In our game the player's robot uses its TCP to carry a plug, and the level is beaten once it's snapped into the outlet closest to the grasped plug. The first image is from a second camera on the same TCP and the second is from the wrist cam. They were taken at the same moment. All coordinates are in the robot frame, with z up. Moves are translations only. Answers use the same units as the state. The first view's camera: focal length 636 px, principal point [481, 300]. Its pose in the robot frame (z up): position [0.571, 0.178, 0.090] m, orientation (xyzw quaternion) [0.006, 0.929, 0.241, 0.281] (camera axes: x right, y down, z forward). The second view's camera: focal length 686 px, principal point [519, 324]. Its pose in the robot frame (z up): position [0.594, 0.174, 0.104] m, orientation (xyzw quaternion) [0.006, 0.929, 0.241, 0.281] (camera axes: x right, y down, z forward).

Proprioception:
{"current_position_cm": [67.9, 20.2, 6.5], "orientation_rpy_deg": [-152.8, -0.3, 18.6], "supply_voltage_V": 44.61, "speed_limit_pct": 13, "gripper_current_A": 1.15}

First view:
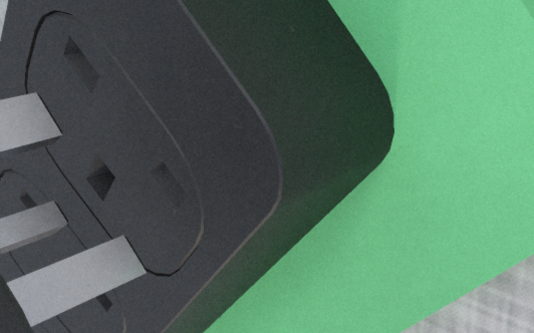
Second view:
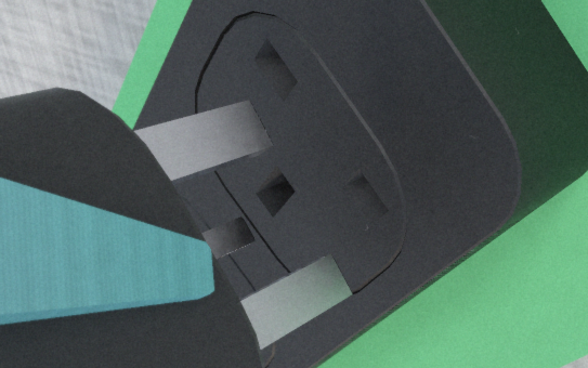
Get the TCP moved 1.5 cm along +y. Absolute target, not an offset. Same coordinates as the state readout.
[67.9, 21.7, 6.5]
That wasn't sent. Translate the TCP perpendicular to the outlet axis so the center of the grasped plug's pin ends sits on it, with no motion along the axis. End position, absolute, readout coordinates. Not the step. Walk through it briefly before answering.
Now at [67.9, 20.2, 6.5]
Move by [0.3, -0.5, 0.0]
x: 67.9 + 0.3 = 68.2
y: 20.2 - 0.5 = 19.7
z: 6.5 + 0.0 = 6.5
=> [68.2, 19.7, 6.5]
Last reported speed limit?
13%
